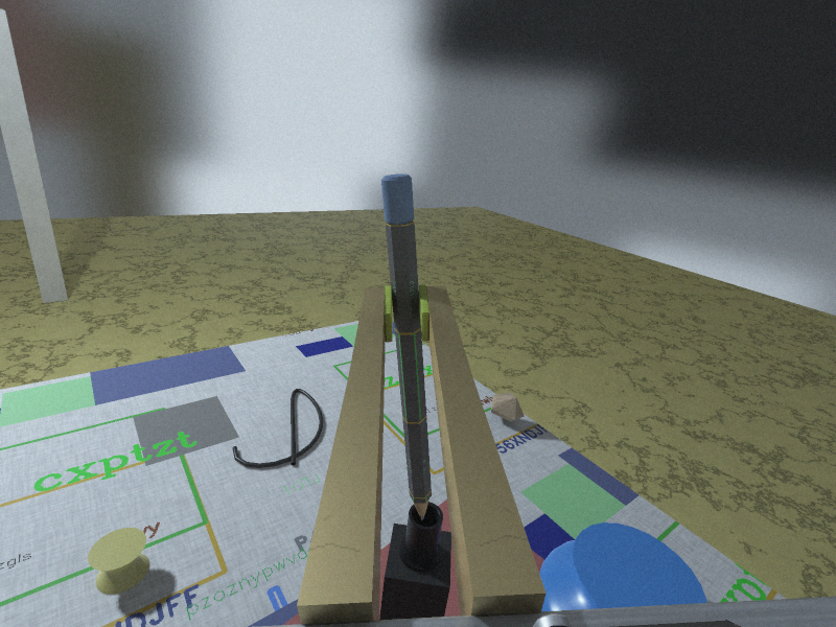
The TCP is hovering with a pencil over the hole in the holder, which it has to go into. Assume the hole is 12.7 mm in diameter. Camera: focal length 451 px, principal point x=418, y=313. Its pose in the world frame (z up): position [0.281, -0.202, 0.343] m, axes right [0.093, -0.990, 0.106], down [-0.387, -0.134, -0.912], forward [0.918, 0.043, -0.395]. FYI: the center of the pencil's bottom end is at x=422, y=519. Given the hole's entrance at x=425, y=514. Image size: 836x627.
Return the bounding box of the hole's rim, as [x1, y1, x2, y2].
[412, 504, 439, 526]

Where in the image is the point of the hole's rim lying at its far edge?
x=427, y=504

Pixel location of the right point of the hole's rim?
x=439, y=517

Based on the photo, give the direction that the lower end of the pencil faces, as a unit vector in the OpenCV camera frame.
[0.06, 0.92, 0.40]

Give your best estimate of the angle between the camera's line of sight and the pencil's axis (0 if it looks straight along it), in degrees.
42.1°

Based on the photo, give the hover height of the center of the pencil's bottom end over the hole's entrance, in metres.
0.0038 m

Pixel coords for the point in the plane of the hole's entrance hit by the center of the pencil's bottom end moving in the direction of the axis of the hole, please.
x=421, y=525

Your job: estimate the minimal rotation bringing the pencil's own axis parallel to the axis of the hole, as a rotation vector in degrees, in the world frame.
[10, 1, 0]

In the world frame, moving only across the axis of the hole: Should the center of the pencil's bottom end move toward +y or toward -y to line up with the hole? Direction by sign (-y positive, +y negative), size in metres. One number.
0.0016

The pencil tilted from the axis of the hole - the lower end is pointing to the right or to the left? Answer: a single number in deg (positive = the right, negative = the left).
9.5

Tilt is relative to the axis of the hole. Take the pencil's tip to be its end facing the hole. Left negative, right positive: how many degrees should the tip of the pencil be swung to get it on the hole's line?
-9.5°

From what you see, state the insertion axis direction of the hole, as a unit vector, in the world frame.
[0.00, 0.00, -1.00]

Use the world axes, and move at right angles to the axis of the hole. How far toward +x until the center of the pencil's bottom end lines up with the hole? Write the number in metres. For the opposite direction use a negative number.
0.0064

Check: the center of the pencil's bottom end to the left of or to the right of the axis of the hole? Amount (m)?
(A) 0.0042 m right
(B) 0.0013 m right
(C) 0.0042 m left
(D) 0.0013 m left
D

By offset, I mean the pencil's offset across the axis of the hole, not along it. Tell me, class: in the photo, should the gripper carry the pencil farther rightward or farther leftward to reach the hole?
It should carry it farther rightward.

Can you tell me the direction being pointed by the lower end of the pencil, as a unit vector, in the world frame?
[0.02, -0.17, -0.99]

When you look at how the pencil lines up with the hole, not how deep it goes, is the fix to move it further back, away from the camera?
Yes

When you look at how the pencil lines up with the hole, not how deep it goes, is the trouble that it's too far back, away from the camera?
No

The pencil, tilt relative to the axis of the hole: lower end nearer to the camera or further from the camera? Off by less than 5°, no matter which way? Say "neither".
neither

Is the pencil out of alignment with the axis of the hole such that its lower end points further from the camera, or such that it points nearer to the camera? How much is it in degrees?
Further, 1.3°
